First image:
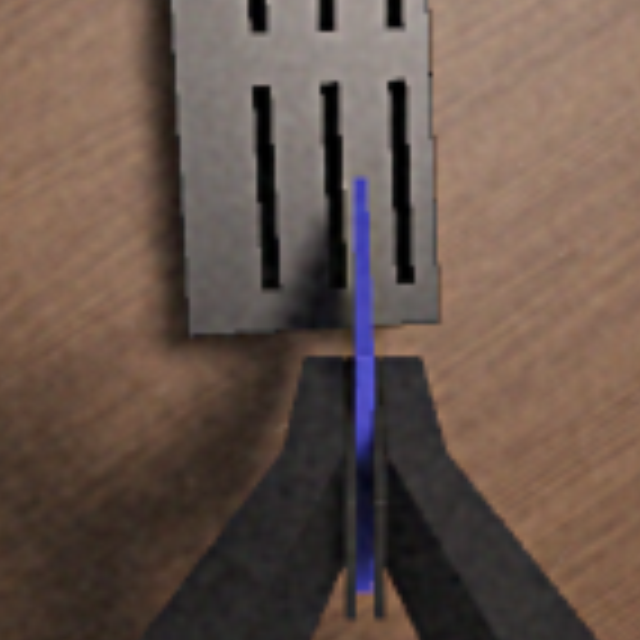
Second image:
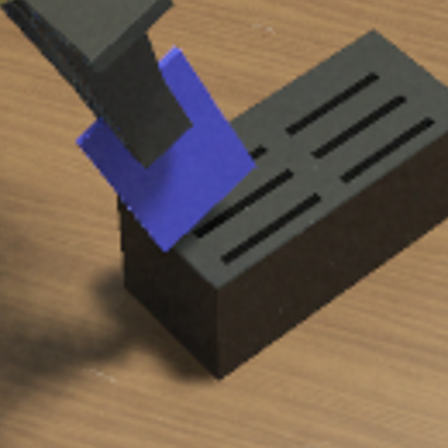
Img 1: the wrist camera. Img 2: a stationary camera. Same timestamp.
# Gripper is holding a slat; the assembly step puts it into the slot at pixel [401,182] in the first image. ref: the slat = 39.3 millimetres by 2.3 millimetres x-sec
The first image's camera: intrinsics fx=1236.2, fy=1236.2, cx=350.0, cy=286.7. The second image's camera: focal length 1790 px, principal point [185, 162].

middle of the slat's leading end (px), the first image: [360, 277]
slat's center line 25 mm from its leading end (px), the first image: [361, 339]
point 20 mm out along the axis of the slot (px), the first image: [415, 183]
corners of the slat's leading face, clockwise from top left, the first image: [354, 178], [367, 178], [366, 368], [354, 368]
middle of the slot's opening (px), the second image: [271, 228]
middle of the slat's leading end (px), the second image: [208, 207]
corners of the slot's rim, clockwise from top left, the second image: [219, 258], [315, 192], [323, 199], [226, 265]
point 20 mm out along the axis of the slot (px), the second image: [272, 188]
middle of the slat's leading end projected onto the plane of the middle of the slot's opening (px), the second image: [209, 236]
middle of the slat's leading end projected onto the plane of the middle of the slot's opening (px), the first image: [352, 270]
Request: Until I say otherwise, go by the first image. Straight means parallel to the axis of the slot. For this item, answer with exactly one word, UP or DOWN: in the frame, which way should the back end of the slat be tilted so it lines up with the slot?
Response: UP
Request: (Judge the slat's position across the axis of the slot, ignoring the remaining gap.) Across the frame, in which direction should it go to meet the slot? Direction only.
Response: right
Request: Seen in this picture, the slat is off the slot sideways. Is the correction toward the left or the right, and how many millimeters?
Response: Toward the right, 9.7 mm
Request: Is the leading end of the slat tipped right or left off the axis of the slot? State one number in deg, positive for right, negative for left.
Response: 5
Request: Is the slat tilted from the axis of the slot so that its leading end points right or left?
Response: right
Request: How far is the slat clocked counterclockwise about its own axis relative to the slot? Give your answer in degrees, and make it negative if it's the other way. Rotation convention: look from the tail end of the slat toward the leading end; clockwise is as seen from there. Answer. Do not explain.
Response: -1
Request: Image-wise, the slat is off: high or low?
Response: Low
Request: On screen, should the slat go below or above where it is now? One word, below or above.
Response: above
